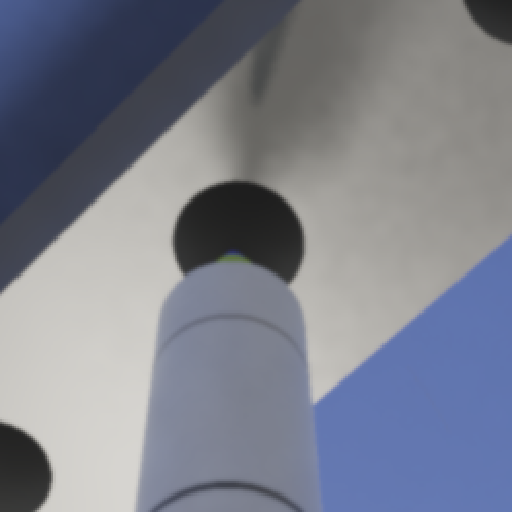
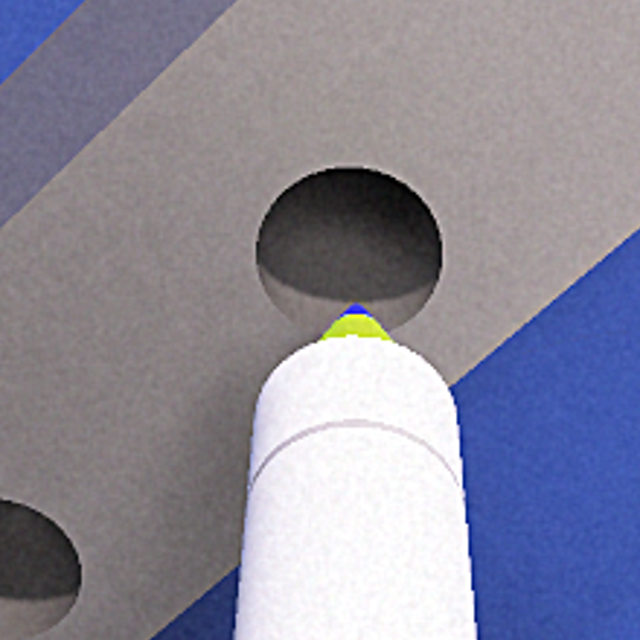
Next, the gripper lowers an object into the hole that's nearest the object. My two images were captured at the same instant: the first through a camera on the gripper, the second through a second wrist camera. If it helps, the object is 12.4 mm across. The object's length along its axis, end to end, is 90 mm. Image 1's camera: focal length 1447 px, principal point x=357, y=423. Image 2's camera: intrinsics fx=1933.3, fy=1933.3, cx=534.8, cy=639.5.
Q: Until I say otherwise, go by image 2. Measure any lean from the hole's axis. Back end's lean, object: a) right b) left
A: b
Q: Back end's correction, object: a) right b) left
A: a
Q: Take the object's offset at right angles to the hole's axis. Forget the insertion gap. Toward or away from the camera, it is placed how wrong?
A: Too far away from the camera
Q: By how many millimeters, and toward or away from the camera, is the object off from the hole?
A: 1.3 mm away from the camera.
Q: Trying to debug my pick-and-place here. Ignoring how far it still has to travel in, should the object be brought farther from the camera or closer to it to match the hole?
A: Closer
